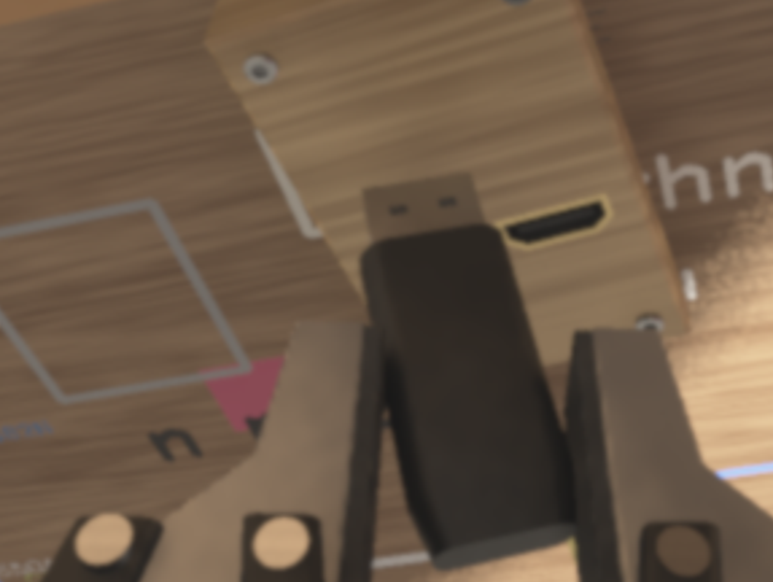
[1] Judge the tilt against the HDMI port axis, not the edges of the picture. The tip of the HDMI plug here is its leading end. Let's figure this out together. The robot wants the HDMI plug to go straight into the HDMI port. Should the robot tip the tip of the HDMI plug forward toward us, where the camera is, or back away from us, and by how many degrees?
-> Back away from us, 12.6 degrees.
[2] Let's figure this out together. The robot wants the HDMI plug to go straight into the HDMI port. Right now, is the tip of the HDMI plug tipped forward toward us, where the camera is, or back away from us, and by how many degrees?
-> Forward toward us, 12.6 degrees.
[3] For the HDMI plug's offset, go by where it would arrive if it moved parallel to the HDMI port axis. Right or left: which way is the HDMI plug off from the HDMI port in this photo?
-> It's off to the left.
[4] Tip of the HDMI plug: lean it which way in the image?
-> Right
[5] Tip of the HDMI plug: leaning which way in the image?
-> Left
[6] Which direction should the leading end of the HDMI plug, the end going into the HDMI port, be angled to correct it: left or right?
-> right
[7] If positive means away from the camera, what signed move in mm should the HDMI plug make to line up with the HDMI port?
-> +14.2 mm
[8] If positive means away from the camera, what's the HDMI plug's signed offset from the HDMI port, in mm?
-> -14.2 mm
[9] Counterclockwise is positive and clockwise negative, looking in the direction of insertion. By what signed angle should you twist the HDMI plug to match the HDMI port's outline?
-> +21.8°
